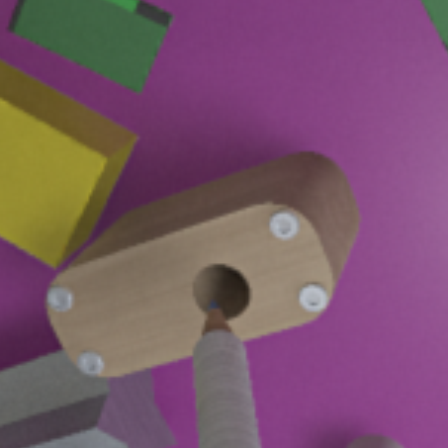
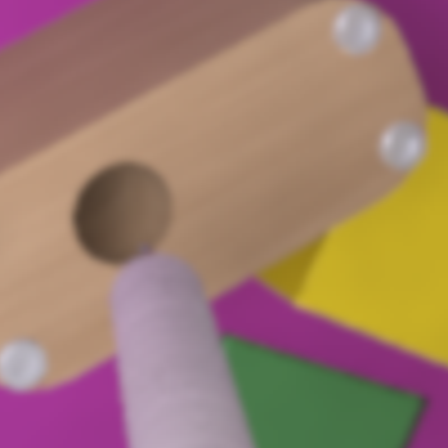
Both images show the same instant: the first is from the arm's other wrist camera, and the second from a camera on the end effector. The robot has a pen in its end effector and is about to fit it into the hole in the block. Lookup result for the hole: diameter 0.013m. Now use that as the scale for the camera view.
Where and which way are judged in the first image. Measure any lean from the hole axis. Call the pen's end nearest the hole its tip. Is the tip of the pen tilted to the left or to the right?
The tip is tilted to the left.
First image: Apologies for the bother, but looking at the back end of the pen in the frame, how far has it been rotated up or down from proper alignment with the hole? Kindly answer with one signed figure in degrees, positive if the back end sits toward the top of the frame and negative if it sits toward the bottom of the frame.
-2.9°
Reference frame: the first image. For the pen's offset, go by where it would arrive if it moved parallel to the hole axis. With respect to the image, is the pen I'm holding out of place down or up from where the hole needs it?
up
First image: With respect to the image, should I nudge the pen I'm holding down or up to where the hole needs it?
down
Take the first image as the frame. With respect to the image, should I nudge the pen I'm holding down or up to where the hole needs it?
down
